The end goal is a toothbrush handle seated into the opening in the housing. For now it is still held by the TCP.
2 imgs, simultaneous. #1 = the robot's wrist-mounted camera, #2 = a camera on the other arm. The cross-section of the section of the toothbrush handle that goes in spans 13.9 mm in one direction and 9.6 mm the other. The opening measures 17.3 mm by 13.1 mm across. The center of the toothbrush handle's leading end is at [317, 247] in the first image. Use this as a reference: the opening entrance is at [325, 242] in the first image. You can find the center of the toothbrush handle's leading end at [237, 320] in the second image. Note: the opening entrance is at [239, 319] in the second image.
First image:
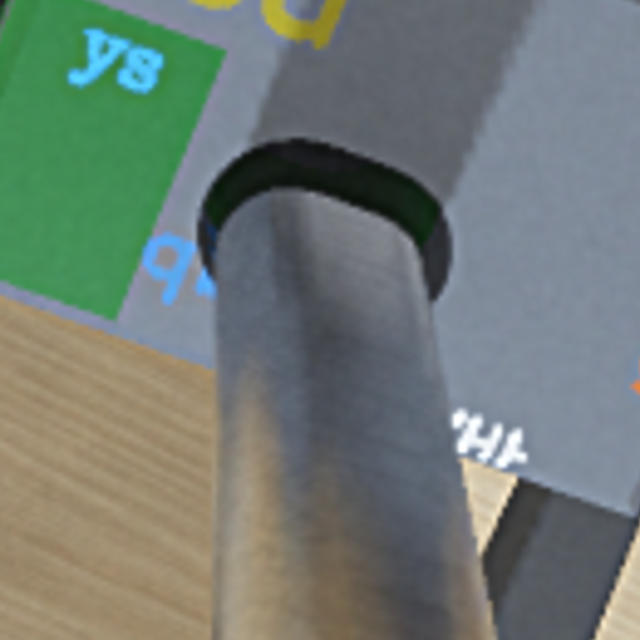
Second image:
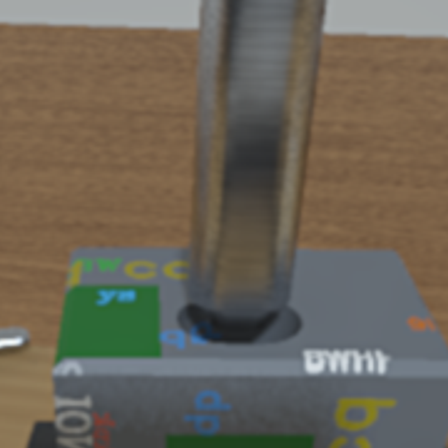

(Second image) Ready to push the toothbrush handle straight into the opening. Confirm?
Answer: Yes. It's lined up and straight, so guide it straight in.
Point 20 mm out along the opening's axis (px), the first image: [335, 363]
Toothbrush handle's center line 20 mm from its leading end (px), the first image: [328, 368]
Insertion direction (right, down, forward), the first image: [-0.09, -0.27, 0.96]
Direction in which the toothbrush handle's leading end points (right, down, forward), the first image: [-0.10, -0.27, 0.96]
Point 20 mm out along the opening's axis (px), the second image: [250, 177]
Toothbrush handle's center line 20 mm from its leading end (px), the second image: [248, 177]
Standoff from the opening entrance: 0 mm
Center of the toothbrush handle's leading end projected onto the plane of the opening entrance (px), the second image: [237, 321]
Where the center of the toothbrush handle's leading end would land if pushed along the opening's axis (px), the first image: [317, 247]
